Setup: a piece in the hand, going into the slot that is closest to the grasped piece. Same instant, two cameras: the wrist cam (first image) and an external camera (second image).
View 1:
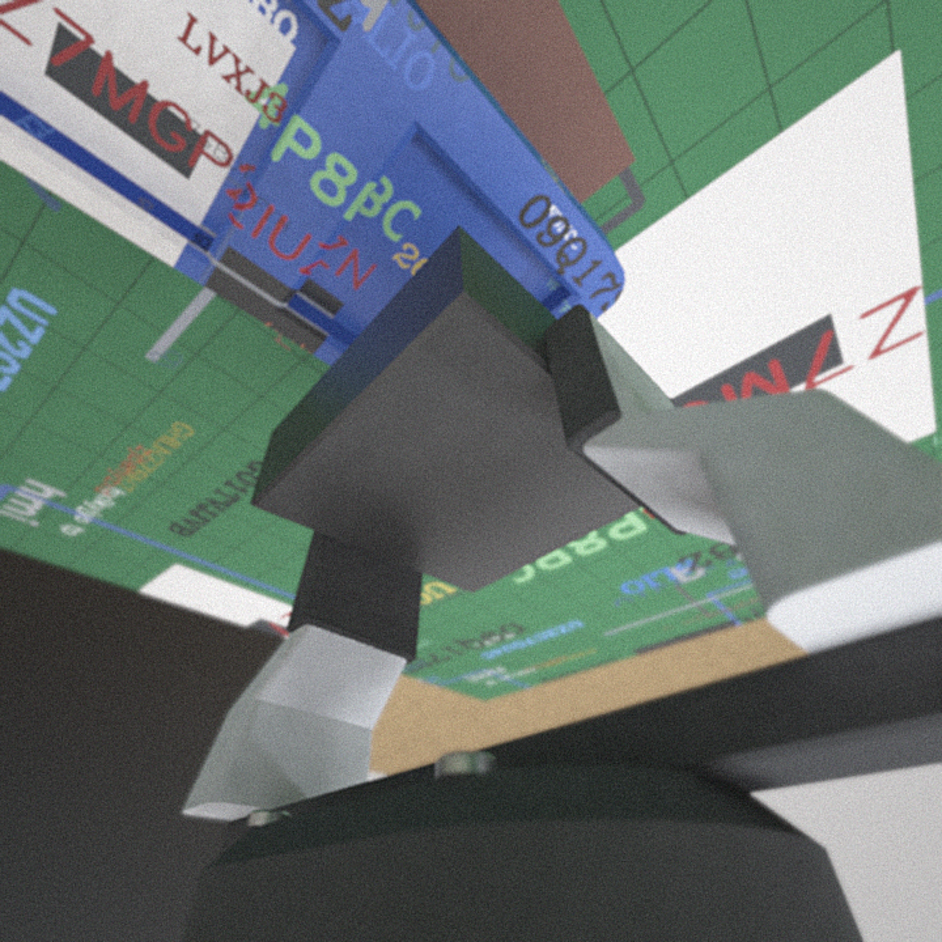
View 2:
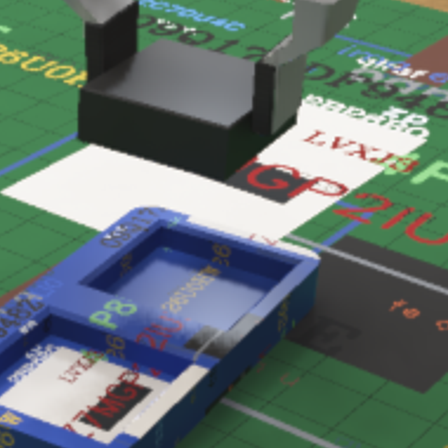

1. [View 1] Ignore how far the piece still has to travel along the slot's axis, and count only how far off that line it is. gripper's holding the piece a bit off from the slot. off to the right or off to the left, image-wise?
to the right

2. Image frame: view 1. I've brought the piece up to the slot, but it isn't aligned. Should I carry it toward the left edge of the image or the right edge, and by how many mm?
The left edge, 7.8 mm

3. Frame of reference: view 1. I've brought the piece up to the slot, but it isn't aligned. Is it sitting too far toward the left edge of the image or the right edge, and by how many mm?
The right edge, 7.8 mm

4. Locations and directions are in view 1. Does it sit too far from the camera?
No.

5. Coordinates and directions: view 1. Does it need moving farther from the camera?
Yes.
